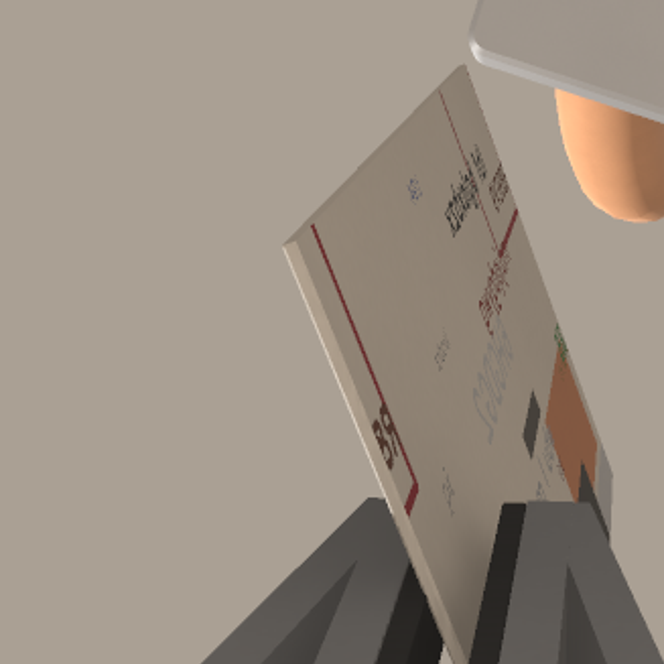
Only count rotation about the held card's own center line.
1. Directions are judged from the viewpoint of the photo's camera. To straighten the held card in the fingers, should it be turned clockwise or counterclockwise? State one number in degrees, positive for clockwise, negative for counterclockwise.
20
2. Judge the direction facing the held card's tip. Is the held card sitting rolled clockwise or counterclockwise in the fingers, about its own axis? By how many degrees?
Clockwise, 20°
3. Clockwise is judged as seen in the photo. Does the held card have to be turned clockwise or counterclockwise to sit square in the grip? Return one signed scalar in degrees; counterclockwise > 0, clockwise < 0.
-20
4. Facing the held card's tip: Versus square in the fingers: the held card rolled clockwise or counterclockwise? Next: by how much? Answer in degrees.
Clockwise, 20°
